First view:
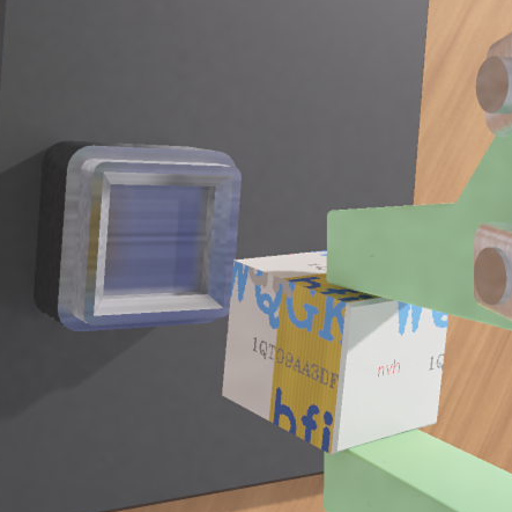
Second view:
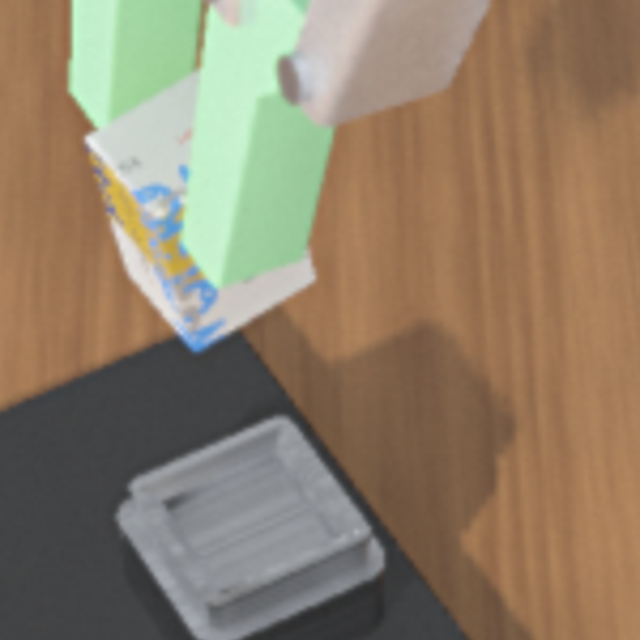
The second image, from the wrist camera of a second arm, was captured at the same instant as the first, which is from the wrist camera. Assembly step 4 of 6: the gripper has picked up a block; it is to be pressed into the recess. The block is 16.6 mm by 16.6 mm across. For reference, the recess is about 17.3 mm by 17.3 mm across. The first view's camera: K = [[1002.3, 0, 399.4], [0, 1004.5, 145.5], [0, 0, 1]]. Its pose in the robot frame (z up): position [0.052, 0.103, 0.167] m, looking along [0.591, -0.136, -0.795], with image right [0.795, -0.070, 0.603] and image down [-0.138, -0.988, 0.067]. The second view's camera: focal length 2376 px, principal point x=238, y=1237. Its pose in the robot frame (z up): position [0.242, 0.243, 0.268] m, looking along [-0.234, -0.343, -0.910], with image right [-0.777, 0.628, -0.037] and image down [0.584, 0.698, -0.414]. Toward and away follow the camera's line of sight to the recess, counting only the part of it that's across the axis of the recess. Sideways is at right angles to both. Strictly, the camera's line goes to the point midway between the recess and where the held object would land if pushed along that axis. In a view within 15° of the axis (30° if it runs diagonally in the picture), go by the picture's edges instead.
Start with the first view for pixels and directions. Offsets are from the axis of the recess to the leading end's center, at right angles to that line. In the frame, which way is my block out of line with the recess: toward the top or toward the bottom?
bottom
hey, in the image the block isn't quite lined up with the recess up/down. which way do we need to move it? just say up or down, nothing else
up
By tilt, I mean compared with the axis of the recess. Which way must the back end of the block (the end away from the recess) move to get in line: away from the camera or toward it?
Toward it
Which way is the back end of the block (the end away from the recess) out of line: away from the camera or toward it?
Away from the camera
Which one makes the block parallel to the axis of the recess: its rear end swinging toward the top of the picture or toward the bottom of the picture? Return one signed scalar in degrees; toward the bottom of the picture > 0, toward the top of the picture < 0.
-1
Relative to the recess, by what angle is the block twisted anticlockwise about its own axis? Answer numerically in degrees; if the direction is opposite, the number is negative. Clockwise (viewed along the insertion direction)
2
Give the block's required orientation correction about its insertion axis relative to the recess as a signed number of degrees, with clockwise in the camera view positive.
2°
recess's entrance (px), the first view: x=166, y=243
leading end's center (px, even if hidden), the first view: x=280, y=318
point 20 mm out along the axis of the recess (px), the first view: x=226, y=263
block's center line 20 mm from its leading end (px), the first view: x=391, y=366
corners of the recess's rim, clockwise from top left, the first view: x=115, y=185, x=221, y=187, x=213, y=296, x=107, y=302
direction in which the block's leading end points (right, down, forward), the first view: [-0.71, -0.15, 0.69]
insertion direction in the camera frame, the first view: [-0.60, -0.07, 0.80]
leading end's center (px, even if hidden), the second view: x=221, y=279
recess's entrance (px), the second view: x=249, y=508
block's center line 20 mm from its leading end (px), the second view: x=183, y=142
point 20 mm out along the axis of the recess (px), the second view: x=243, y=397
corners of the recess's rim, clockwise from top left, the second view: x=160, y=490, x=275, y=439, x=339, y=527, x=222, y=580
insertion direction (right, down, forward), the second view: [0.04, 0.41, 0.91]
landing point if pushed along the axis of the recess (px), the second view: x=233, y=486
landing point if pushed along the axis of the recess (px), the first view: x=164, y=271
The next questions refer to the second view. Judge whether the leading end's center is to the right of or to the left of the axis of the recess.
left
